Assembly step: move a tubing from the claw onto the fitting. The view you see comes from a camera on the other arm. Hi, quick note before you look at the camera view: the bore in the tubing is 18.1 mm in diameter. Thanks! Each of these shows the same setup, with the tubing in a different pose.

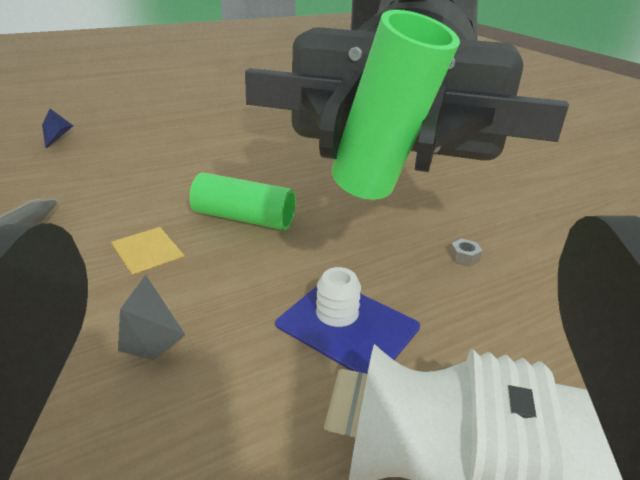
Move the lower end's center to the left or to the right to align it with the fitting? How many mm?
Left, 5.6 mm
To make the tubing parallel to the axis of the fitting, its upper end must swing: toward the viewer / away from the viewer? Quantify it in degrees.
Away, 11 deg
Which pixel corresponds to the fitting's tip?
[339, 277]
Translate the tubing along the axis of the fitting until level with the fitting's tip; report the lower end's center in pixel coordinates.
[353, 284]
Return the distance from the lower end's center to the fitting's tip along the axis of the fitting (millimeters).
46.3 mm

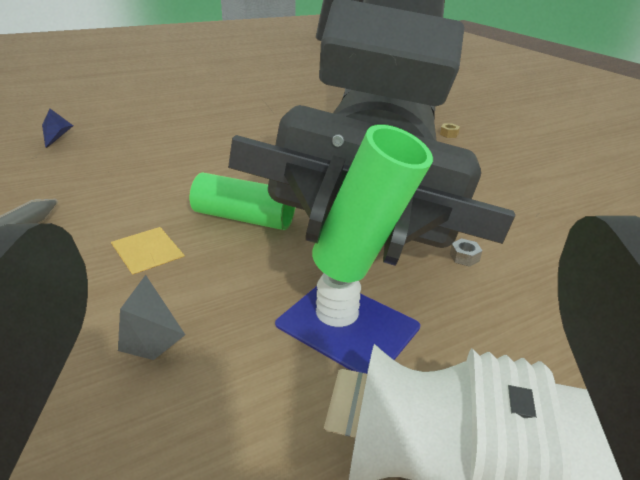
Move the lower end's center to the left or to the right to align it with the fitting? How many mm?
Right, 0.3 mm
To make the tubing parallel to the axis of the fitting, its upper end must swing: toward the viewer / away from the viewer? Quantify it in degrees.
Away, 8 deg
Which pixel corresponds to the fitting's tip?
[339, 277]
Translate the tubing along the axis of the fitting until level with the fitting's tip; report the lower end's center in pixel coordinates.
[338, 287]
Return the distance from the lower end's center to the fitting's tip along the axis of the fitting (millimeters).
13.4 mm

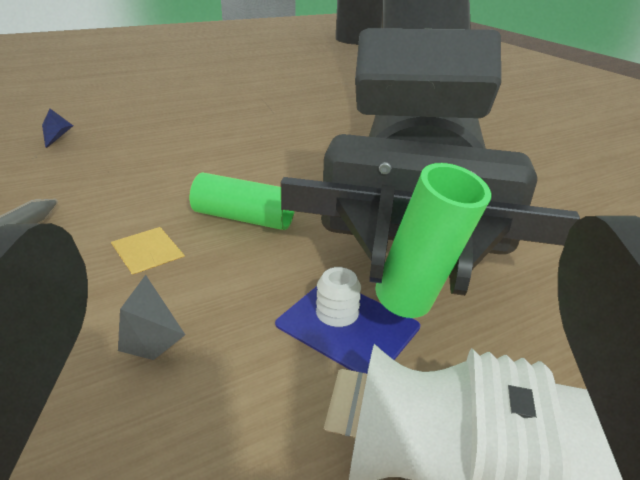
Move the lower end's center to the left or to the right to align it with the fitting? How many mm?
Left, 25.1 mm
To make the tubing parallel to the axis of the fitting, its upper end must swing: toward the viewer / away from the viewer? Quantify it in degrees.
Away, 8 deg
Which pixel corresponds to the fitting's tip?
[339, 277]
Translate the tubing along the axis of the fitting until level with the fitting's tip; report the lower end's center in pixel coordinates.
[402, 299]
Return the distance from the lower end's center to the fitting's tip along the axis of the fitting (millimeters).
2.6 mm

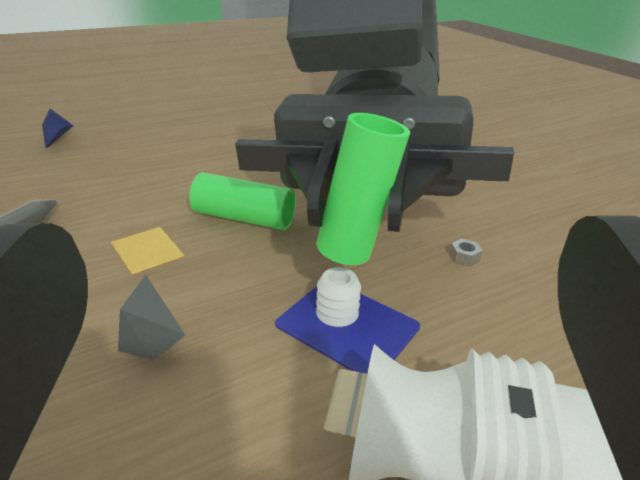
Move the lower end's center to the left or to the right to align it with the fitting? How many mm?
Left, 0.7 mm
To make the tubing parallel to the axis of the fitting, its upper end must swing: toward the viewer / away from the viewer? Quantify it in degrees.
Toward, 3 deg
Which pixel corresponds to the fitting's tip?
[339, 277]
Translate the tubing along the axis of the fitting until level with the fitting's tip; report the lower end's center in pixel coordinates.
[341, 268]
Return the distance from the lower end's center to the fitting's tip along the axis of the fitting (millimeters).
9.6 mm

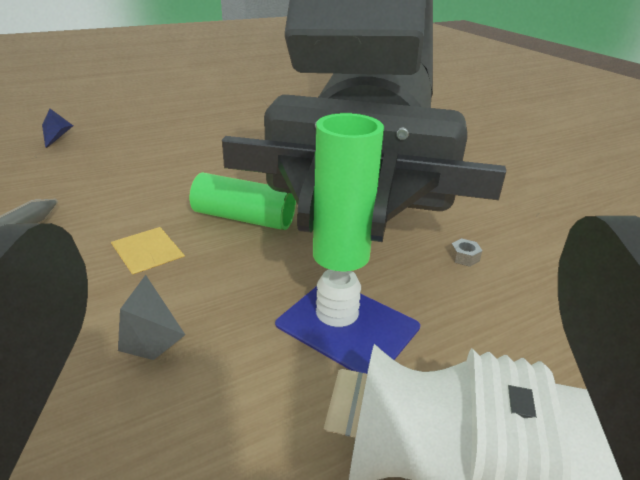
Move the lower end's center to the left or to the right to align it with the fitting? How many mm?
0.0 mm
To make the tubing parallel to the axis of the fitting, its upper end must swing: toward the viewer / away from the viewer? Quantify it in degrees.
0 deg
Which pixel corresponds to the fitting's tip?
[339, 277]
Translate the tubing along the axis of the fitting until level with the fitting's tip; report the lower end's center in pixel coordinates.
[339, 277]
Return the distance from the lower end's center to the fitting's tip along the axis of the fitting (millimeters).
11.3 mm
